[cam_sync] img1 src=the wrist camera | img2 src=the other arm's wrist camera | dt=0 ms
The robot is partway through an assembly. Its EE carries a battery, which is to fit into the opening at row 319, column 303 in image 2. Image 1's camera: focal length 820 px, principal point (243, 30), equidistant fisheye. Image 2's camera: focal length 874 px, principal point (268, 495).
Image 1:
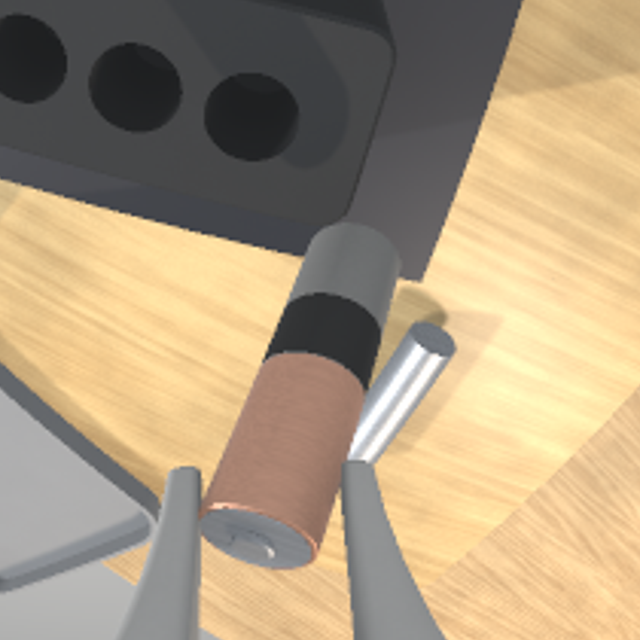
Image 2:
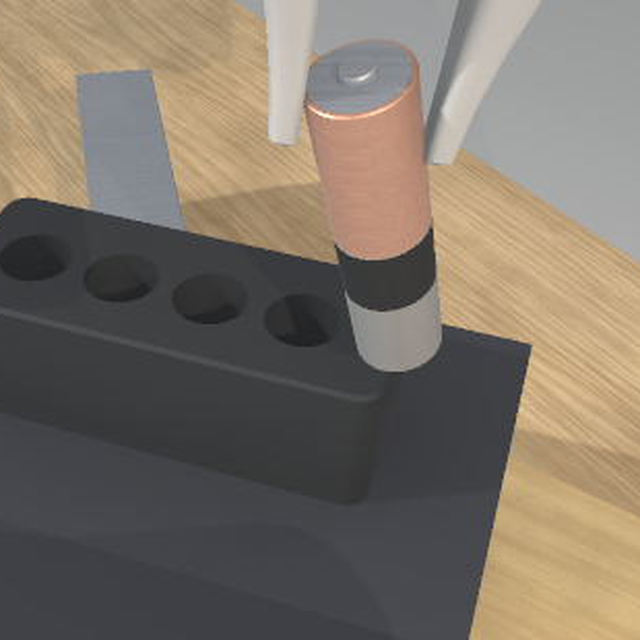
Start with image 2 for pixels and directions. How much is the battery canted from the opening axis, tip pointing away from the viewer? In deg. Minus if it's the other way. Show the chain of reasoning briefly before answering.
If it were straight, the battery would be seen about 49° from end-on
It's seen about 39° from end-on
Its rear end leans 49 - 39 = 10° toward the viewer, so its tip points away from the viewer
Answer: 10

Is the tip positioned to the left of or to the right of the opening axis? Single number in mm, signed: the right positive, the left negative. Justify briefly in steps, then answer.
Tip at (399, 338), opening at (303, 319)
Gap along the axis ≈ 12.5 mm
Pushed straight in, it lands at (389, 391)
Its miss has a component of 94.0 px to the right
Scale that way ≈ 5.39 px/mm
Offset = 94.0 / 5.39 = 17.4 mm
Answer: 17.4

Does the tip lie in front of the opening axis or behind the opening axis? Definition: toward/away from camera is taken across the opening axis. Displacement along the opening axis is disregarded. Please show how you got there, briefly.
Image 2: tip at (399, 338), opening at (303, 319)
Image 1: tip at (354, 257), opening at (251, 117)
Let g be the gap along the axis, d the offset away from image 2's camera, and s the offset to the right in image 2
s ≈ 17.4 mm
In image 2 it looks -2.2 mm out along the axis: 0.76 g + 0.65 d - 0.04 s = -2.2
In image 1 it looks 17.8 mm out along the axis: 0.4 g - 0.91 d - 0.13 s = 17.8
Solving: g = 12.3 mm, d = -16.7 mm
Answer: In front
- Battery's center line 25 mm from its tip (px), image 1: (313, 380)
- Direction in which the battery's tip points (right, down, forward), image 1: [0.31, -0.43, 0.85]
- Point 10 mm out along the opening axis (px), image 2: (305, 277)
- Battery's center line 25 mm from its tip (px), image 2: (382, 229)
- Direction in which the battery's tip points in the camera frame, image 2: [0.22, 0.48, 0.85]
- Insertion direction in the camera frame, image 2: [-0.02, 0.61, 0.79]
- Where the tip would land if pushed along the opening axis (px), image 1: (352, 216)

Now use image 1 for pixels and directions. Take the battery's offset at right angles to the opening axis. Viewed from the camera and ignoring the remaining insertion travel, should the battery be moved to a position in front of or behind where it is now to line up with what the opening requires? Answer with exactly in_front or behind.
in_front

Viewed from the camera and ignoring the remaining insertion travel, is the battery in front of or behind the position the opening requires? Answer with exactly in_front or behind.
behind
